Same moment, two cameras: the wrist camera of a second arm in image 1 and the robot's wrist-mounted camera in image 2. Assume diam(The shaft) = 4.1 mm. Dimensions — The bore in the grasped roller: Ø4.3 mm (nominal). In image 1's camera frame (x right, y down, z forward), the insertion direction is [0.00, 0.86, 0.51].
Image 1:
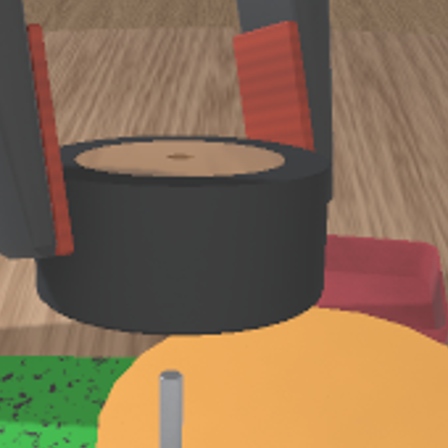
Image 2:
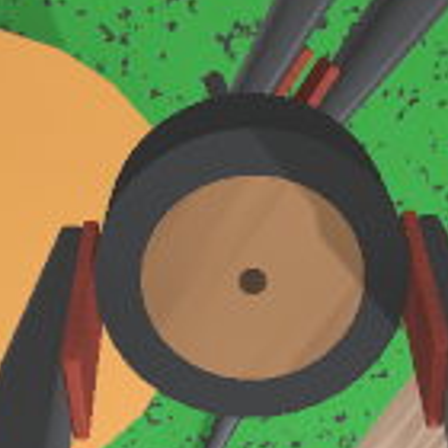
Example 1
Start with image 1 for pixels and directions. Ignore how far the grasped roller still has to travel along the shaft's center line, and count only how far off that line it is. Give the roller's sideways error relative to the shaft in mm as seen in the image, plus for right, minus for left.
+1.3 mm
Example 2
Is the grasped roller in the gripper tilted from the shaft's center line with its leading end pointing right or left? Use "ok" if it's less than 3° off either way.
ok
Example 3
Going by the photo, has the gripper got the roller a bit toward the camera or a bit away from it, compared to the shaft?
A bit away from the camera, 3.3 mm.
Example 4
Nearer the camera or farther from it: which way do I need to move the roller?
Nearer the camera.
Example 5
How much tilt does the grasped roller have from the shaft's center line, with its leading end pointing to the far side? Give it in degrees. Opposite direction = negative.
-6
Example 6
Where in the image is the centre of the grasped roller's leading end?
(179,286)
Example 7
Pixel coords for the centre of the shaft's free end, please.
(171,374)
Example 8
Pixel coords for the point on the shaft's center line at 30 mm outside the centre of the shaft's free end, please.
(172,206)
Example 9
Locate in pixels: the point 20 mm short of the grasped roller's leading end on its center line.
(180,167)
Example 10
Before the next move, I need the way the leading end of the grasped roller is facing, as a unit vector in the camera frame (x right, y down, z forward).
[0.00, 0.91, 0.42]
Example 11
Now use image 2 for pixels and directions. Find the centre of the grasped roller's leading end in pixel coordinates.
(248,229)
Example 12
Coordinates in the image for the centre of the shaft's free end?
(258,195)
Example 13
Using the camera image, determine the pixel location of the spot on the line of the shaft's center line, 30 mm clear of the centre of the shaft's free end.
(276,243)
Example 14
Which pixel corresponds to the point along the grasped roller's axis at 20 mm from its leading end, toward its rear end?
(252,277)
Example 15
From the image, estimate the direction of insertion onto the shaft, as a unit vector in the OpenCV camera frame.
[-0.06, -0.15, 0.99]
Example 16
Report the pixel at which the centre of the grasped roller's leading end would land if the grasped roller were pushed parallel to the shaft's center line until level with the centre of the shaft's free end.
(241,206)
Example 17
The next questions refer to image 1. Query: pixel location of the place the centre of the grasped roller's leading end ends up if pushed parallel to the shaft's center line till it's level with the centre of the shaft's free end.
(178,365)
